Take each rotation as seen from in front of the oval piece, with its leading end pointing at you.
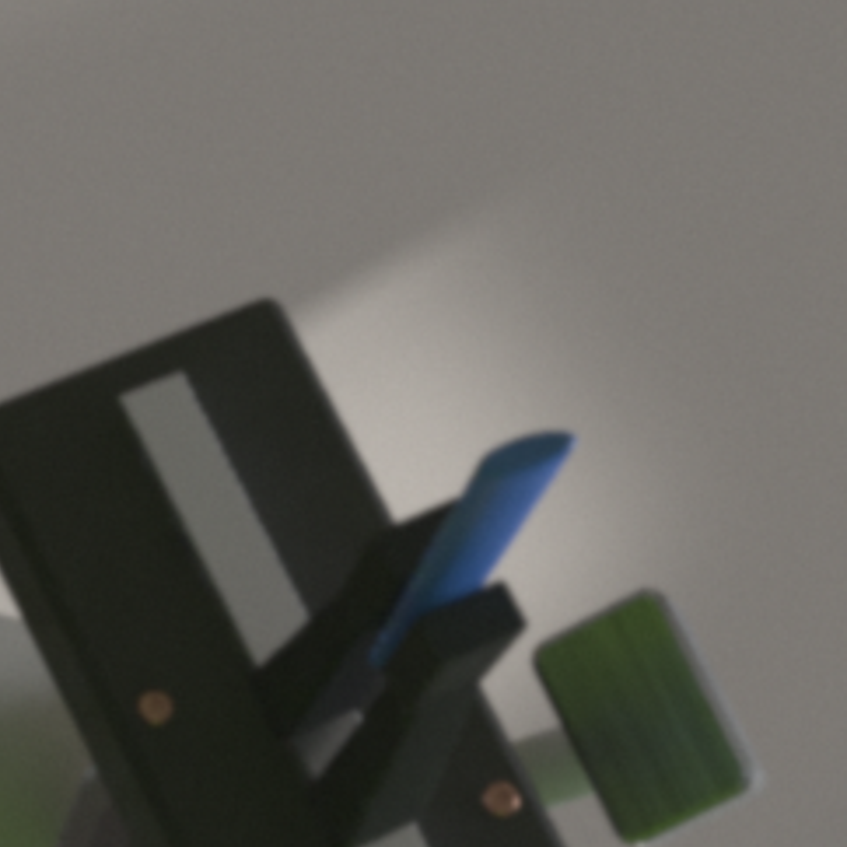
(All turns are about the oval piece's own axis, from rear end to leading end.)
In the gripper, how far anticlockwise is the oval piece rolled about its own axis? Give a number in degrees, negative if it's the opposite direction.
-5.7

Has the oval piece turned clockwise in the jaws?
Yes
